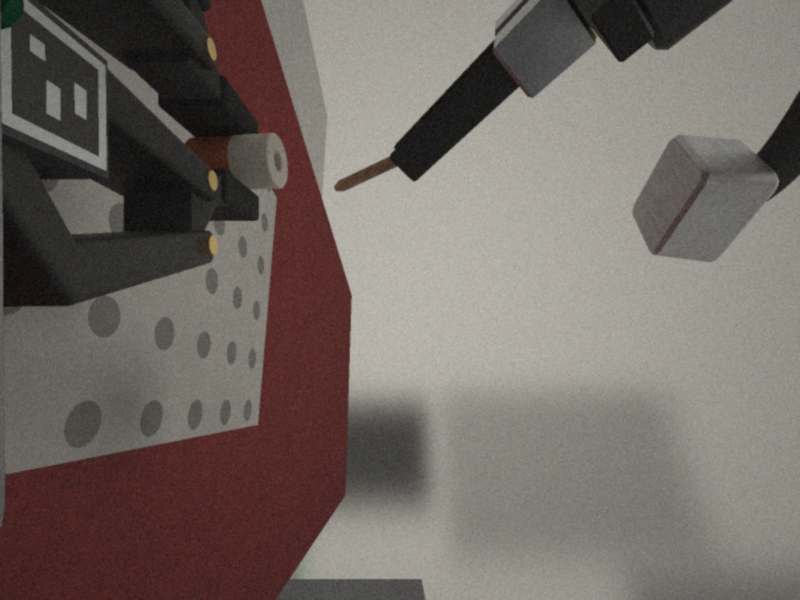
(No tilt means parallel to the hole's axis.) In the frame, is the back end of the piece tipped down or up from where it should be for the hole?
up
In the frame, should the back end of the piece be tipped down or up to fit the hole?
down
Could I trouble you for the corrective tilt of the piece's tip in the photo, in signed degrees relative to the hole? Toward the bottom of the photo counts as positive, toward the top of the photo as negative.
-21°
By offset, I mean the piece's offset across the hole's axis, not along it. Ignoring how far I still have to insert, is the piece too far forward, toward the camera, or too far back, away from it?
It's too far back.
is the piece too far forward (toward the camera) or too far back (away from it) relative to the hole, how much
too far back, 30 mm
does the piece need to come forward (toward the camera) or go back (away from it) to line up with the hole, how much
forward, 30 mm
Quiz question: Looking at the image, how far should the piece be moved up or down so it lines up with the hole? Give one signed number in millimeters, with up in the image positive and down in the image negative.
+10 mm
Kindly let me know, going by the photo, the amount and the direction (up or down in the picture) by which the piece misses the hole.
Down, 10 mm
